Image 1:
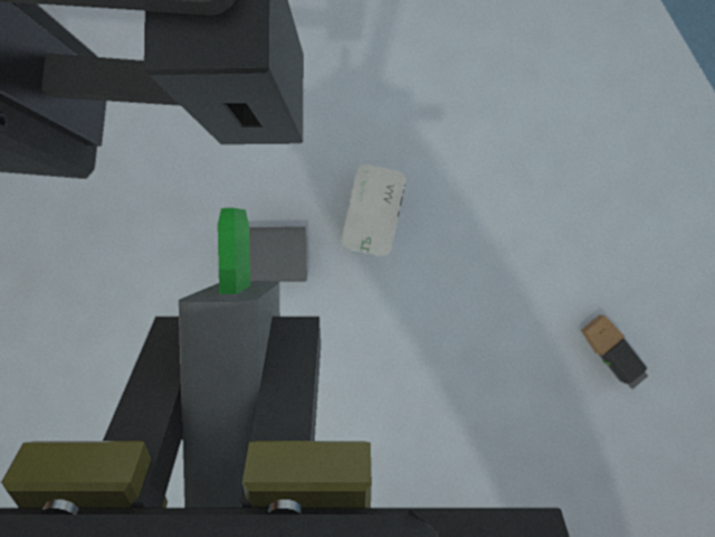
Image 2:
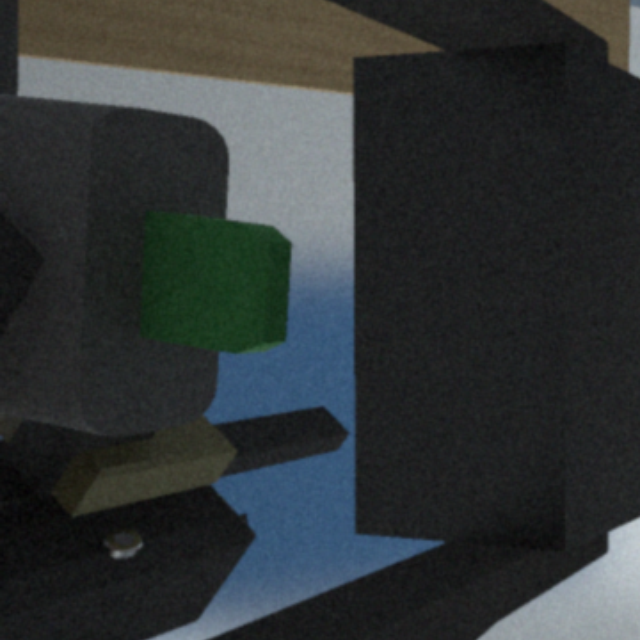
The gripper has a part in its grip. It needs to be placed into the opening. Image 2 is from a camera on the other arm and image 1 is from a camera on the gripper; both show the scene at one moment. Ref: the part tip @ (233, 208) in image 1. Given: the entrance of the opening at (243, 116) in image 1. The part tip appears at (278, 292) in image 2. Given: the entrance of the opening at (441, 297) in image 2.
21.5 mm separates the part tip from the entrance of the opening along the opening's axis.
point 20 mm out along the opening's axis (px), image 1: (243, 202)
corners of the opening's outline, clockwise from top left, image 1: (223, 103), (245, 103), (260, 126), (242, 127)
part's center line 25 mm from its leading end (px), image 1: (236, 316)
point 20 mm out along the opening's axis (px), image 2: (304, 296)
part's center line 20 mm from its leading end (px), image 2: (151, 273)
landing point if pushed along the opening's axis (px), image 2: (427, 293)
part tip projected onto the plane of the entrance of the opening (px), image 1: (234, 116)
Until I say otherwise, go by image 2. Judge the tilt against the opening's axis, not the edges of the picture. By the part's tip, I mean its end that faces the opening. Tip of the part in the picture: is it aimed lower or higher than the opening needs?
lower
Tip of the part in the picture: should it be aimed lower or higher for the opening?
higher
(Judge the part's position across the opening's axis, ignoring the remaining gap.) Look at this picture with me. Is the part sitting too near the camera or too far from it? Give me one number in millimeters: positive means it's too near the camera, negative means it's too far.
+2.2 mm
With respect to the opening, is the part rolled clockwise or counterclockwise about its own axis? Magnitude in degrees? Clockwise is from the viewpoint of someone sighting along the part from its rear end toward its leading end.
2° clockwise
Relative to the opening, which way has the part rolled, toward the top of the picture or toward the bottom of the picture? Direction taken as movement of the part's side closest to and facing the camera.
down
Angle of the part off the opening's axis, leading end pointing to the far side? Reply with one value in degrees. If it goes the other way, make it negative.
0
